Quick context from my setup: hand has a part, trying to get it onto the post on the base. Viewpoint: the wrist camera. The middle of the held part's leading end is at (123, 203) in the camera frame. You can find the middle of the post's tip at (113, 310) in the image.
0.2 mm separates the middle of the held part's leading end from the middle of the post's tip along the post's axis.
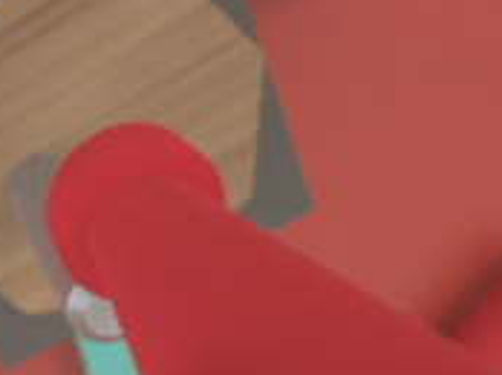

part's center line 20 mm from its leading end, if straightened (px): (169, 259)
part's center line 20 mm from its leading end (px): (169, 259)
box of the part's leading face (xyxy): [44, 121, 203, 277]
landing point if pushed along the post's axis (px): (123, 202)
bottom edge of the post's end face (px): (109, 336)
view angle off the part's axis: 23°
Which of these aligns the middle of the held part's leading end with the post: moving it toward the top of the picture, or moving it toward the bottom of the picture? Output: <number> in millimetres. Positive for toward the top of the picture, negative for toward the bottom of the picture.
-14.7
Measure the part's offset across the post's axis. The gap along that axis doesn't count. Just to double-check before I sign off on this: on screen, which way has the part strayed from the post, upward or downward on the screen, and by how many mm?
Upward, 14.7 mm
